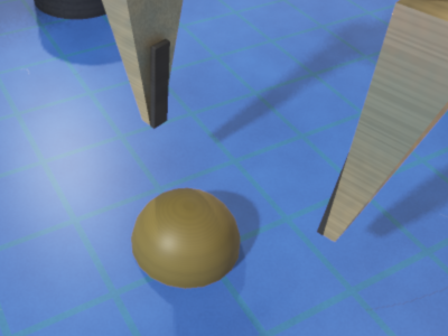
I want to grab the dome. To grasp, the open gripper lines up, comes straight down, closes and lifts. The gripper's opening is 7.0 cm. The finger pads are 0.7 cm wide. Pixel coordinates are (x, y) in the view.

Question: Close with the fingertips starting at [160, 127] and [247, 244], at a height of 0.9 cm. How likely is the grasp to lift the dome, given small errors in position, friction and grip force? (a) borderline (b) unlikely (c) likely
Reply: b
